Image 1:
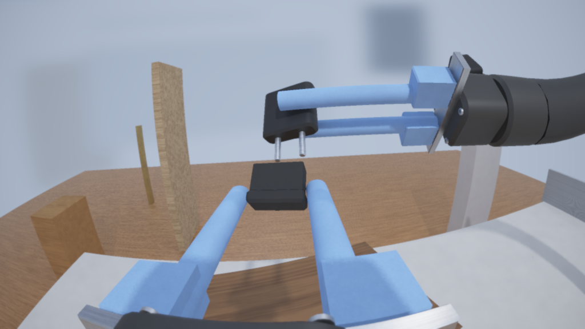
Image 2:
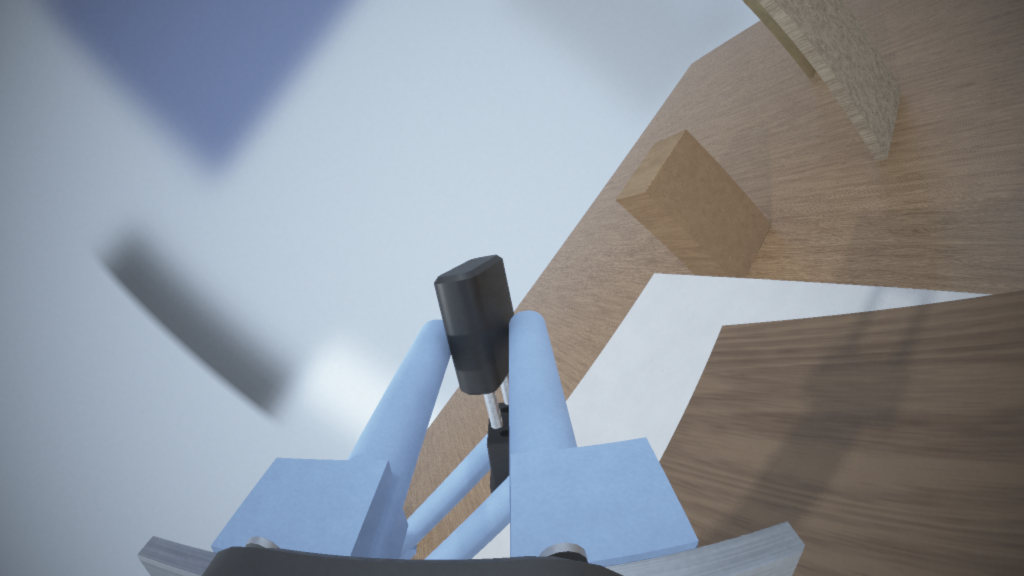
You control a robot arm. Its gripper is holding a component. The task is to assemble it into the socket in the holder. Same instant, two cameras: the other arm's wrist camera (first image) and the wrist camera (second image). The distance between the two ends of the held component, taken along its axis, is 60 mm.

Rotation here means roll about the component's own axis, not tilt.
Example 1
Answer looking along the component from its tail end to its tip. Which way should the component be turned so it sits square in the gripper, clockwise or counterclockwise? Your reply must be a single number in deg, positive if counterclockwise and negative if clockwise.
+14
